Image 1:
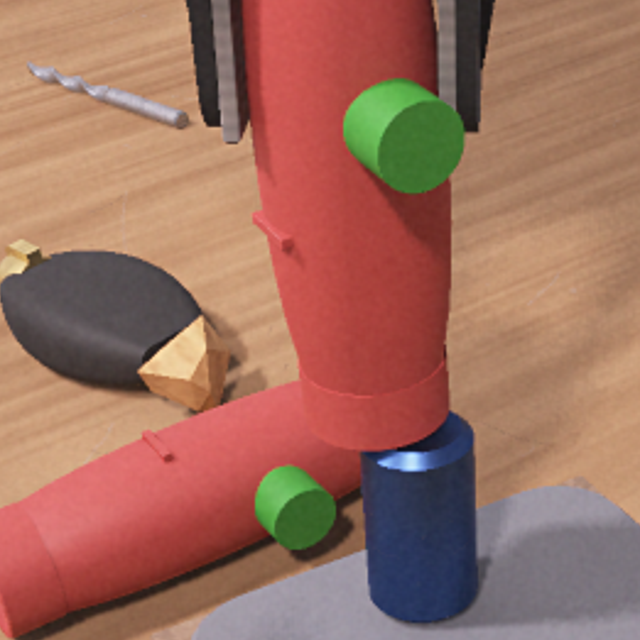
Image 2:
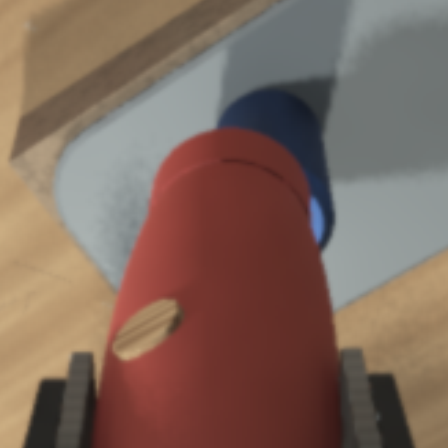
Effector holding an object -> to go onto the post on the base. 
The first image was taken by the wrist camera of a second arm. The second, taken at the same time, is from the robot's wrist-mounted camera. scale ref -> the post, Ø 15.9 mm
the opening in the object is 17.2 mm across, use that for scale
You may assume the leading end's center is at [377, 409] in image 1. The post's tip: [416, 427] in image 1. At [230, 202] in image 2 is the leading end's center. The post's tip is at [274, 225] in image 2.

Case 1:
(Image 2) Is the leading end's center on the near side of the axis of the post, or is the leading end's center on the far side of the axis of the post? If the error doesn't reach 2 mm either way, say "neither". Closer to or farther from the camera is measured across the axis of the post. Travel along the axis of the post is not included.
Near side
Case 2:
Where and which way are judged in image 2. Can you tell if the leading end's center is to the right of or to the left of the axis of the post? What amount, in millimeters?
Left, 5.4 mm
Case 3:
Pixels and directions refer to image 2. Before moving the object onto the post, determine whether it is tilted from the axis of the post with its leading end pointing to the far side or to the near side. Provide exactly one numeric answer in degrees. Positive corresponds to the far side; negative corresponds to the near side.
-2
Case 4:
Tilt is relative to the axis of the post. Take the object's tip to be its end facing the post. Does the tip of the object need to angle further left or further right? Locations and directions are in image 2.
Further left
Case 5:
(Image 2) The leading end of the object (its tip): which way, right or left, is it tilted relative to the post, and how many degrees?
Right, 2°
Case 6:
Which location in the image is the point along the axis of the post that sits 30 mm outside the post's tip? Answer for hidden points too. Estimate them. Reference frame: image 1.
[407, 231]
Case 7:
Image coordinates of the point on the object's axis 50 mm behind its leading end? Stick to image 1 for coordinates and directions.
[344, 74]
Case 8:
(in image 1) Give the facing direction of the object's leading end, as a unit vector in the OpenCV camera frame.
[0.01, 0.83, 0.56]
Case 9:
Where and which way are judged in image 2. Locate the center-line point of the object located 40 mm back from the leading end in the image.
[220, 383]
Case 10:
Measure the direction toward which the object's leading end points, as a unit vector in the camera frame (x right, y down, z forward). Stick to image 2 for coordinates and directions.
[0.01, -0.62, 0.79]
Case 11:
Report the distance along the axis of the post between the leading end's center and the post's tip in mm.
0.6 mm
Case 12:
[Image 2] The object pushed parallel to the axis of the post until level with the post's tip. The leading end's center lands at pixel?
[230, 200]
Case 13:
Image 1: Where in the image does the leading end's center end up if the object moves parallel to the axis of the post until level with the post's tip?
[378, 413]
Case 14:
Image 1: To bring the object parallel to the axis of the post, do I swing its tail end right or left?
Right
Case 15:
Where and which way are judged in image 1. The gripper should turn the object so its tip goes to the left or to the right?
So the tip goes to the left.
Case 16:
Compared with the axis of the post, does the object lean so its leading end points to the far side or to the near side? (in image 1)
Far side
